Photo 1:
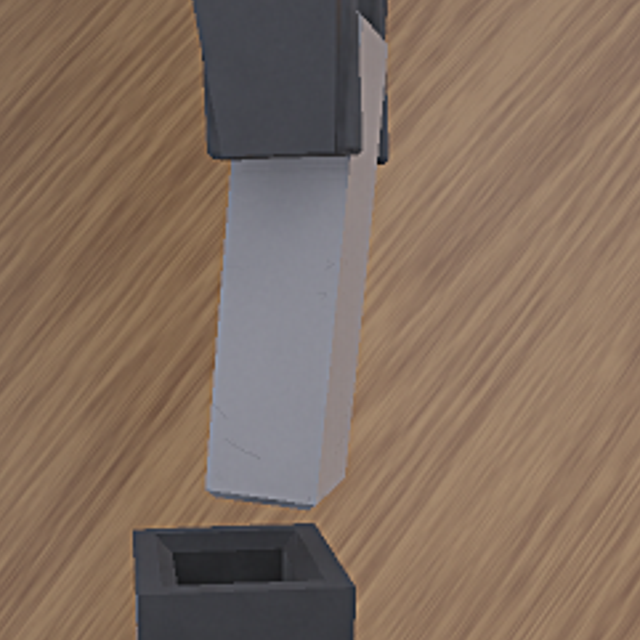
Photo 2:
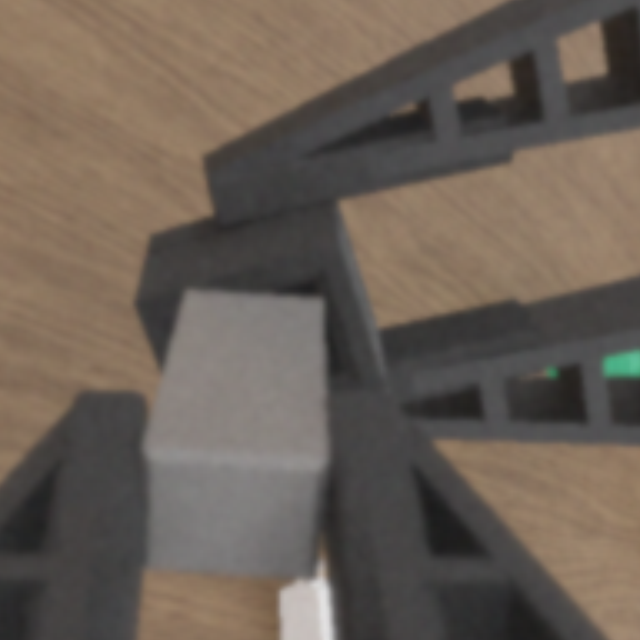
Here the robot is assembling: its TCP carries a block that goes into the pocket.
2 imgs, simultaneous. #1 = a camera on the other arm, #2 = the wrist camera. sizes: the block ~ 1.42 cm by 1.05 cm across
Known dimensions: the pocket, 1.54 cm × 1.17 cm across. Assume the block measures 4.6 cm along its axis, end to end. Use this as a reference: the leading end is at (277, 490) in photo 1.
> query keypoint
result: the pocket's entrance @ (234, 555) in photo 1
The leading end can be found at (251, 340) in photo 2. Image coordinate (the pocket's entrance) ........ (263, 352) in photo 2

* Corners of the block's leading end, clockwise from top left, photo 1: (214, 497), (250, 473), (335, 485), (308, 510)
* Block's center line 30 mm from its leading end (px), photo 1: (306, 182)
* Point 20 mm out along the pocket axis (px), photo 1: (232, 353)
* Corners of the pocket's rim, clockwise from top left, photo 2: (180, 325), (314, 284), (345, 378), (214, 416)
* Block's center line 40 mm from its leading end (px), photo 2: (234, 489)
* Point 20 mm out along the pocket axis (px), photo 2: (262, 431)
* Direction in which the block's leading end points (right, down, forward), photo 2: [0.02, -0.40, 0.92]
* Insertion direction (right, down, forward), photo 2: [0.00, -0.48, 0.88]
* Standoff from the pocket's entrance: 6 mm
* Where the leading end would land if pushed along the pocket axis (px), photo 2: (252, 317)
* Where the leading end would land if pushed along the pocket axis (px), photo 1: (277, 554)
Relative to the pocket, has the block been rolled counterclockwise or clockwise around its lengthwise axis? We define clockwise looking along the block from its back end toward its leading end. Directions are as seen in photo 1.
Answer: Clockwise
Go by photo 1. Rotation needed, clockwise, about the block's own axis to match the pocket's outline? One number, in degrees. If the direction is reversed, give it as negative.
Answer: -21
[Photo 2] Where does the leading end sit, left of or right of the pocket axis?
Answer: Left
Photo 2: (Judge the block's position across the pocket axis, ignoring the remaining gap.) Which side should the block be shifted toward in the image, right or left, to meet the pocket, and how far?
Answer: Right, 1 mm
